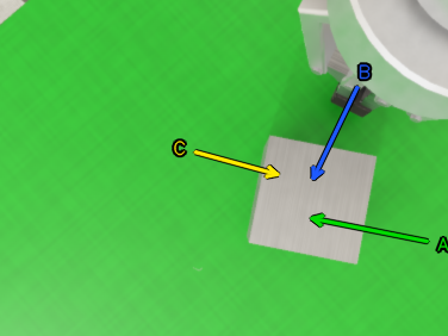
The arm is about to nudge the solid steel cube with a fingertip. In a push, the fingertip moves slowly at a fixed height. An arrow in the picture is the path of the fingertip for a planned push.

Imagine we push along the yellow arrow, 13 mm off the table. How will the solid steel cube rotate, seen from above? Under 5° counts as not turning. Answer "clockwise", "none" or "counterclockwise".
clockwise

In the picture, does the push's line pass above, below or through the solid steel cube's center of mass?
Above it

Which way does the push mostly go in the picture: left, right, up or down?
right

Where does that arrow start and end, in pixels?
From [195, 152] to [277, 174]
